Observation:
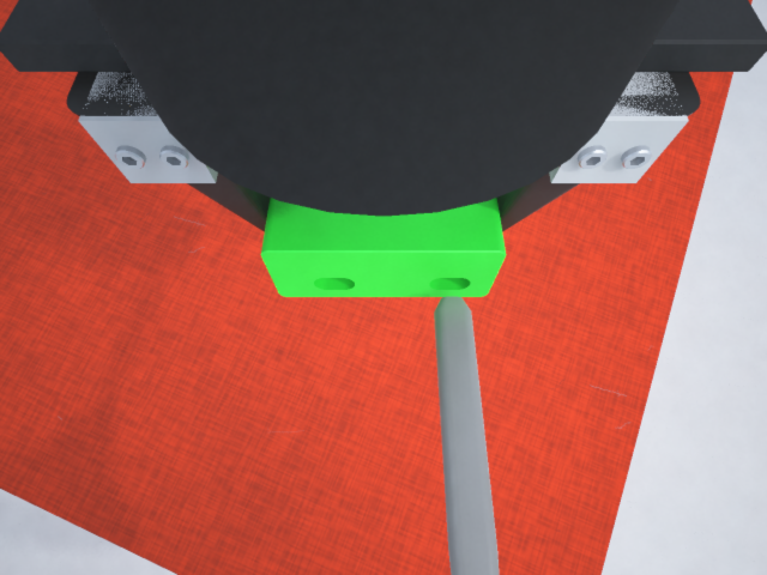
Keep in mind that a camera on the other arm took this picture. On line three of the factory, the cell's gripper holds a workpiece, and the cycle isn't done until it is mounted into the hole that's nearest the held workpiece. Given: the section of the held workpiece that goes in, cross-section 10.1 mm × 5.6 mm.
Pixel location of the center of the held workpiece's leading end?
[451, 299]
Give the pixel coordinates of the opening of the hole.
[449, 284]
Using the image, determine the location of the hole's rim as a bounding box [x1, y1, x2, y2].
[429, 277, 470, 289]
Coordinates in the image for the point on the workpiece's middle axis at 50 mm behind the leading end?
[469, 506]
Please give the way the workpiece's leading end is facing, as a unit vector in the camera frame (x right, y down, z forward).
[0.00, -0.88, 0.48]
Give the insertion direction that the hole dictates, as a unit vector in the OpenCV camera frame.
[0.00, -0.88, 0.48]
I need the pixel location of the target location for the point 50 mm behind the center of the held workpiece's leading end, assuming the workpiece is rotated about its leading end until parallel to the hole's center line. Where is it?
[469, 506]
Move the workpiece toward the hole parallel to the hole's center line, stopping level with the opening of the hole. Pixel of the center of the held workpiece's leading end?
[450, 284]
